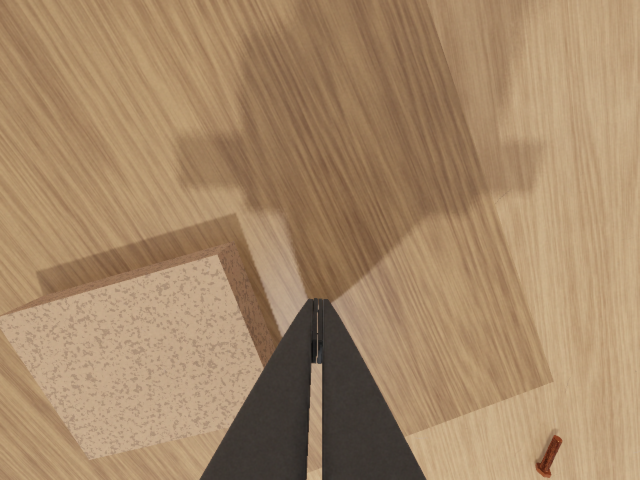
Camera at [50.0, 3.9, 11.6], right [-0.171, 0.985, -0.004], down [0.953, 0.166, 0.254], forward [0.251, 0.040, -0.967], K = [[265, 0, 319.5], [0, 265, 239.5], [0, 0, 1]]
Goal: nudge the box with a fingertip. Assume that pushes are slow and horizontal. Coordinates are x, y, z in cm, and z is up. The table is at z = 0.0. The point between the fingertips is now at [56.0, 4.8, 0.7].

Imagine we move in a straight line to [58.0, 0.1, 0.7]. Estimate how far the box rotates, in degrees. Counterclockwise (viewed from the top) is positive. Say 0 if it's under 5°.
0

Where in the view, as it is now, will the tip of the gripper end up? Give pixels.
[212, 329]
